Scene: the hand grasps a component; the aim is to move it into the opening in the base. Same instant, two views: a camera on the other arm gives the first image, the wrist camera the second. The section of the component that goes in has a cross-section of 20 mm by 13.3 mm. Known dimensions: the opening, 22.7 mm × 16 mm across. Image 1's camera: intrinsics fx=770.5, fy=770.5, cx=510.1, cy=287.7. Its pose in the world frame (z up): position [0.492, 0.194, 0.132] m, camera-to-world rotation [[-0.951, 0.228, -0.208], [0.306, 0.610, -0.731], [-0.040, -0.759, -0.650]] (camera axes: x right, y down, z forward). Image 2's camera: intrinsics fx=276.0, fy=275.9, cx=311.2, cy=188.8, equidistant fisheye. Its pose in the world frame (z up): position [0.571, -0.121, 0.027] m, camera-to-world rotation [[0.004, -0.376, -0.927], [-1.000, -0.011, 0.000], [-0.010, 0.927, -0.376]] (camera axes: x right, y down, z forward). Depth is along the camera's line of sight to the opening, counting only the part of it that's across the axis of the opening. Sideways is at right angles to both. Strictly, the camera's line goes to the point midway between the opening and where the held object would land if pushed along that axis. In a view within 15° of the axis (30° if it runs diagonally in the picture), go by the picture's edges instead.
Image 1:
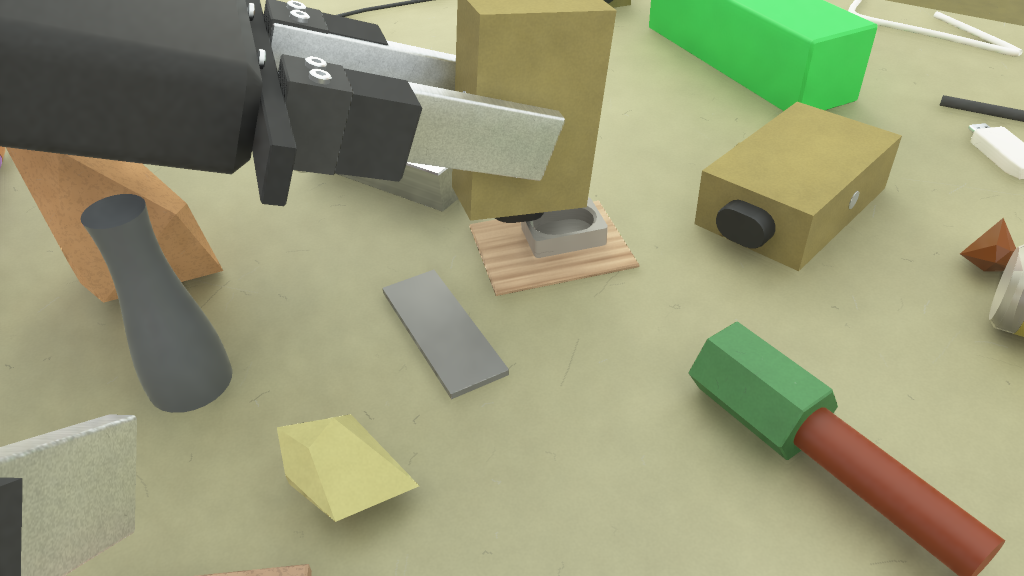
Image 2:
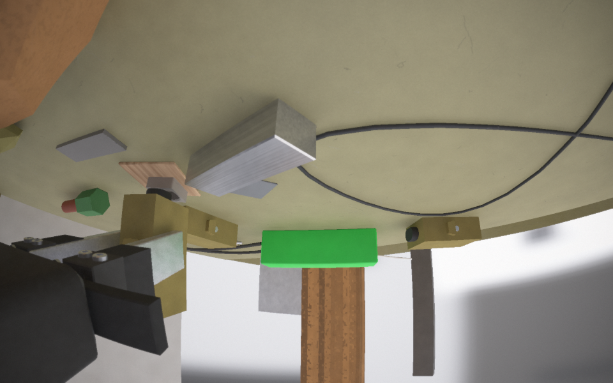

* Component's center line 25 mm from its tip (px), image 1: (522, 150)
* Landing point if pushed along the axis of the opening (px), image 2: (160, 186)

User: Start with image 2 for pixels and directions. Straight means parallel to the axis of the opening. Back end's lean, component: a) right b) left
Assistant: a

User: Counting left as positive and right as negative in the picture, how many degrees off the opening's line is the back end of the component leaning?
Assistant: -5.4°
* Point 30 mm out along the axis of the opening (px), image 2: (159, 237)

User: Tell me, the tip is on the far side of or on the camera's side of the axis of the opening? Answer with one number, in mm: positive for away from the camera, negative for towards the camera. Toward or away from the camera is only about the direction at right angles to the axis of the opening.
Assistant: -16.0
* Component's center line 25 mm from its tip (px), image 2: (156, 231)

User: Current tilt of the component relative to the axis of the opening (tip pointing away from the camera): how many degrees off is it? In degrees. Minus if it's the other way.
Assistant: -5.3

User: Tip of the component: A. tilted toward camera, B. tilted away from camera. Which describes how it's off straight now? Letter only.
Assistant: A

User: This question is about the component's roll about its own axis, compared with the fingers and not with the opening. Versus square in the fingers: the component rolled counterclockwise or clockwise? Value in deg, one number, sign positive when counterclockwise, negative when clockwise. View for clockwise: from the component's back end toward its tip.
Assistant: -0.2
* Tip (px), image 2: (159, 191)
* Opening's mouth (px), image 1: (563, 218)
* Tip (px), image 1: (517, 212)
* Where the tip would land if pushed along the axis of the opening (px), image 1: (517, 221)
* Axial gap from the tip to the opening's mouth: 3.9 mm
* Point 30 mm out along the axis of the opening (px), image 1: (563, 146)

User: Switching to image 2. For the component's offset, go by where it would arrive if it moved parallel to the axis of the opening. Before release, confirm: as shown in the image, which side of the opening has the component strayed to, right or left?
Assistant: Left

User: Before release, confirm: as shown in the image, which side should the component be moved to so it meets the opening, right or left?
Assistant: Right
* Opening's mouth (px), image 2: (166, 195)

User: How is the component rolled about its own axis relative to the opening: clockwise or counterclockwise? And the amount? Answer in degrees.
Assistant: 3.9° counterclockwise

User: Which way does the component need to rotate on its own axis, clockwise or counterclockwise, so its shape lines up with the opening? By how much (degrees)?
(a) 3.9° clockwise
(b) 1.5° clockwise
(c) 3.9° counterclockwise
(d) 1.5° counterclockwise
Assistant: a

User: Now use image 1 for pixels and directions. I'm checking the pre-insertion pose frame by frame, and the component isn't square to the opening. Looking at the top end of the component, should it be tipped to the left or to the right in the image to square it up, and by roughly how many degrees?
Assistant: To the left, about 6.4°

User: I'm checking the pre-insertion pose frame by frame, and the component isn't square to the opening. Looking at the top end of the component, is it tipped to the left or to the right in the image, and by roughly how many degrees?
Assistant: To the right, about 6.4°
